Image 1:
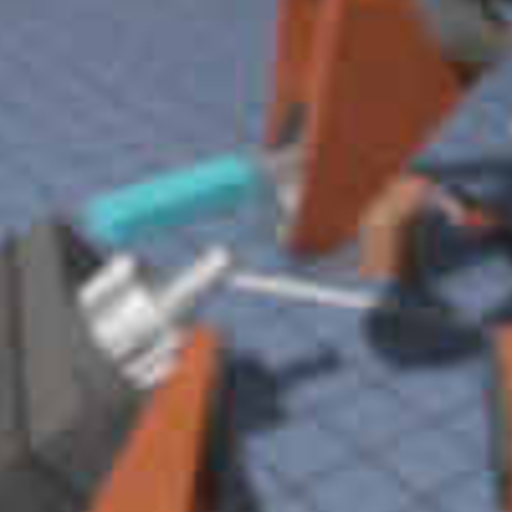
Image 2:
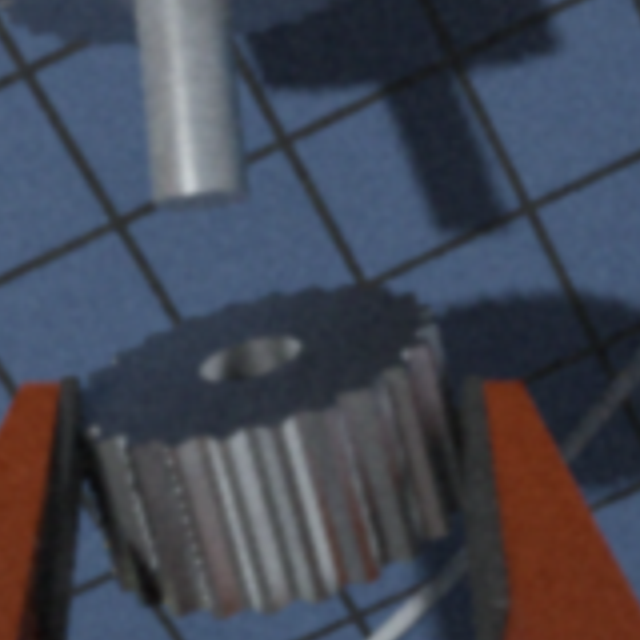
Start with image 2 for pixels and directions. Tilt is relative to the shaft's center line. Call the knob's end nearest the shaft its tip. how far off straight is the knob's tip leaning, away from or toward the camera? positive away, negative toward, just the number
-26°

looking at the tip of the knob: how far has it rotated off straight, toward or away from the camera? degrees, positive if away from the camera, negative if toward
-26°

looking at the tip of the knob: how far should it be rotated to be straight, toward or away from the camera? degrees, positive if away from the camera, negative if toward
+26°

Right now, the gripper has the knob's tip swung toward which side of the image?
Left

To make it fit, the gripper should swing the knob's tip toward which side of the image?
Right

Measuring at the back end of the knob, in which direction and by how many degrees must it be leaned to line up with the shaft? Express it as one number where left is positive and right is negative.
+9°

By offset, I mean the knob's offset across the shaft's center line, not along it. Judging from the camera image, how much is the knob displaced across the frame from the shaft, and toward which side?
3 mm toward the right

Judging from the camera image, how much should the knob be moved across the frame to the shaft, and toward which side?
3 mm toward the left

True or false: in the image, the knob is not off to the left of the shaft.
True

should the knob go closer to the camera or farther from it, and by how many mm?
closer to the camera, 3 mm
